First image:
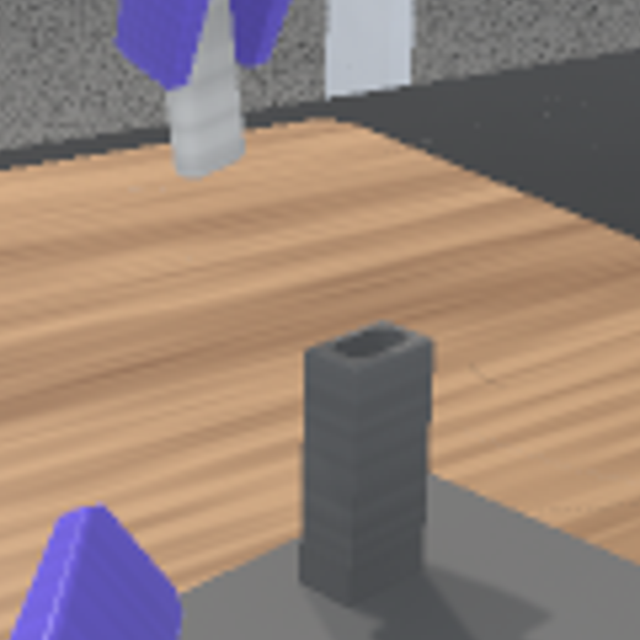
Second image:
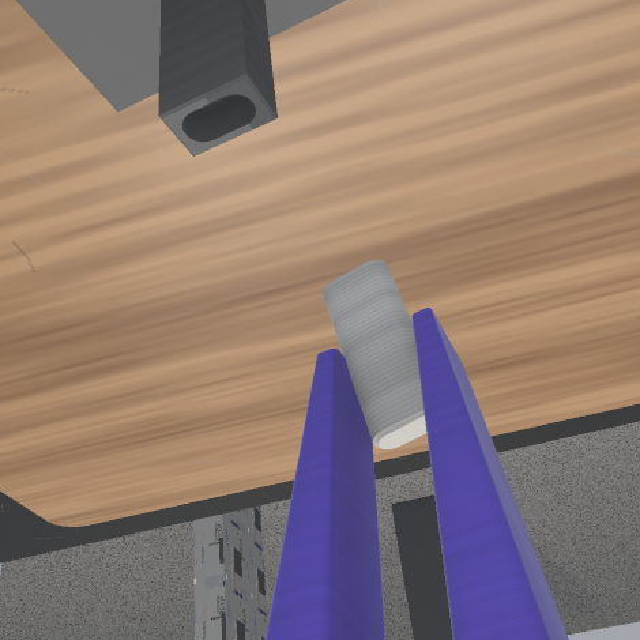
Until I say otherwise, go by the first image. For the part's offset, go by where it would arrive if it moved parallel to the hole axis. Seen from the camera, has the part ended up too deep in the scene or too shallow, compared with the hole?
Too deep
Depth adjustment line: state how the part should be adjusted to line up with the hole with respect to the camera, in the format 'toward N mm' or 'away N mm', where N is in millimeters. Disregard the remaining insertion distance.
toward 6.4 mm
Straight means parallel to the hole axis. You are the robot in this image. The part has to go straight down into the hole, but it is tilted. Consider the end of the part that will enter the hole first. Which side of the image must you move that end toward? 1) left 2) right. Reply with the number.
1
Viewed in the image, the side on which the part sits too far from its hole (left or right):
Left
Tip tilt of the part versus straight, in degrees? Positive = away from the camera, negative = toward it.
+7°
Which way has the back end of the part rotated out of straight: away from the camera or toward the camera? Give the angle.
Toward the camera, 7°
